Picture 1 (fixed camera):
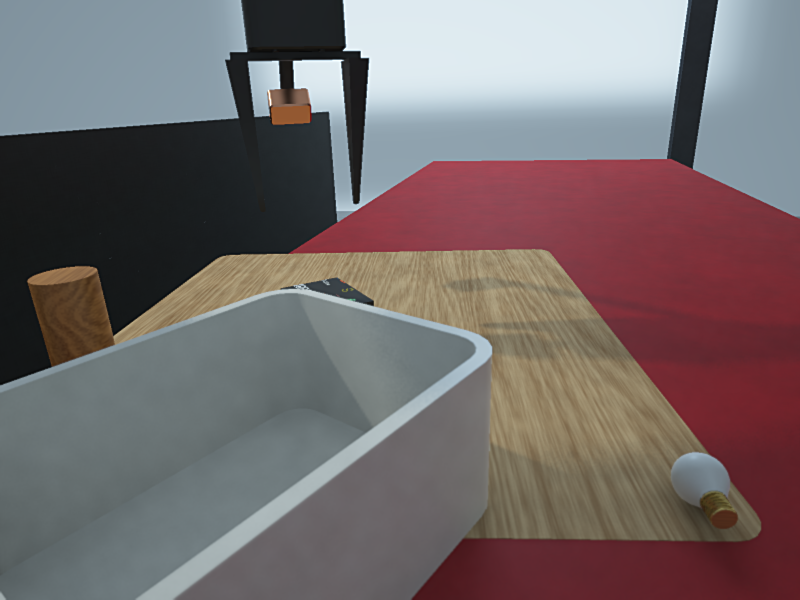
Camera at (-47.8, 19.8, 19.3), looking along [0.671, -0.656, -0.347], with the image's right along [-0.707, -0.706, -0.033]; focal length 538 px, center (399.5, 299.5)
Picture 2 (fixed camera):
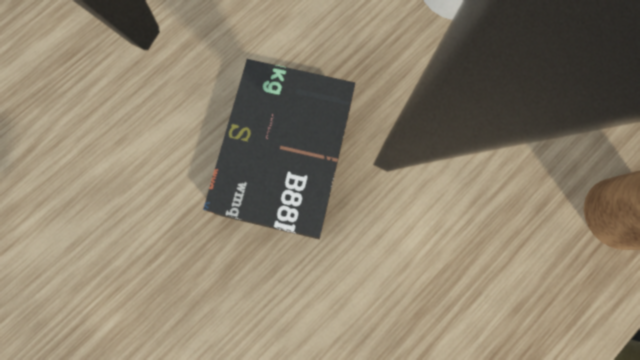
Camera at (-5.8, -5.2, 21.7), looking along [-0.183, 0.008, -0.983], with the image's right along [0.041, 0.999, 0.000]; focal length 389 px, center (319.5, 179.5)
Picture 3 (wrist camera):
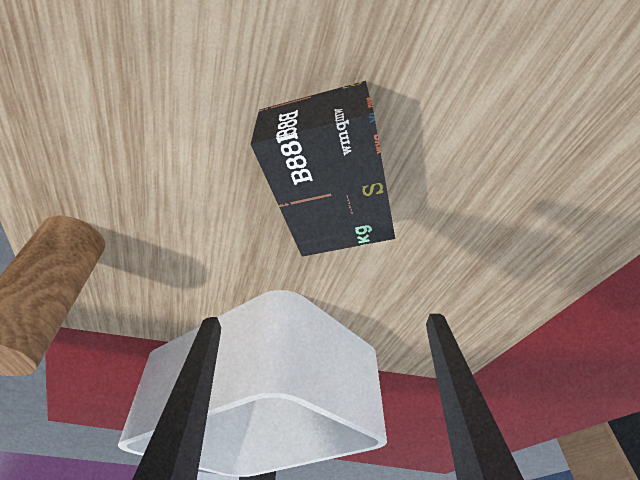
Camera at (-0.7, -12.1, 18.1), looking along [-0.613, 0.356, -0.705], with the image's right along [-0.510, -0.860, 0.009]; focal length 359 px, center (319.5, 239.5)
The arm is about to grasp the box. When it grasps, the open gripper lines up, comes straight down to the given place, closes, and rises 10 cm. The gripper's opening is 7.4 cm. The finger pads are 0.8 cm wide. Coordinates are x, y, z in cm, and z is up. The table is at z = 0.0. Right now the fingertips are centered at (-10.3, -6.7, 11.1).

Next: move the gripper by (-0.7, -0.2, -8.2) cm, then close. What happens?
It's held firmly, and lifts cleanly.

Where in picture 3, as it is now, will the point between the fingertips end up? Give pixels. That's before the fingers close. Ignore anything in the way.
(331, 190)
